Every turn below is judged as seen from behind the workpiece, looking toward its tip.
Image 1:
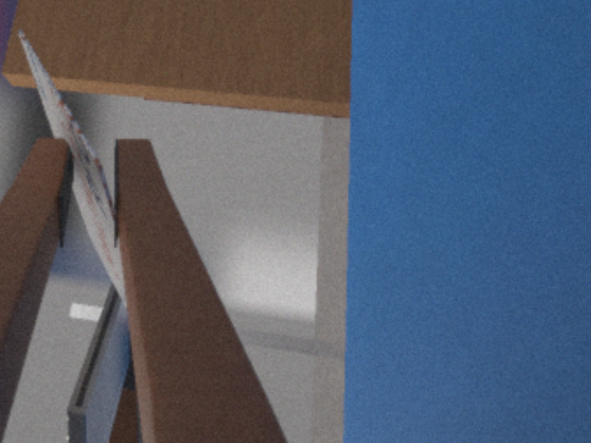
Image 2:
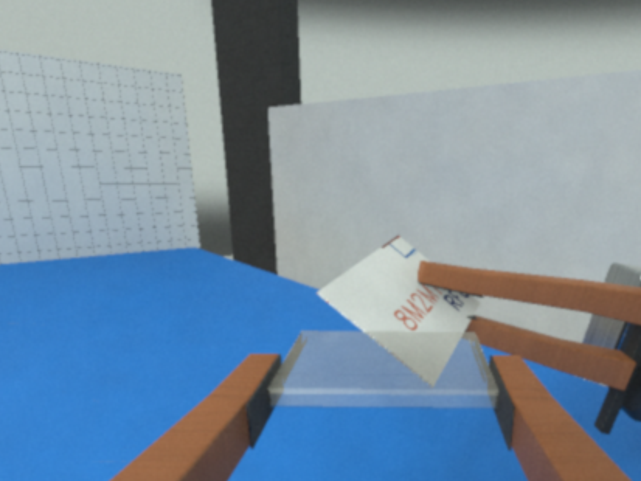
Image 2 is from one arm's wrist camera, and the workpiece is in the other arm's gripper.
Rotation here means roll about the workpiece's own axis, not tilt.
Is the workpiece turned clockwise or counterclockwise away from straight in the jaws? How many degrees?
24° counterclockwise
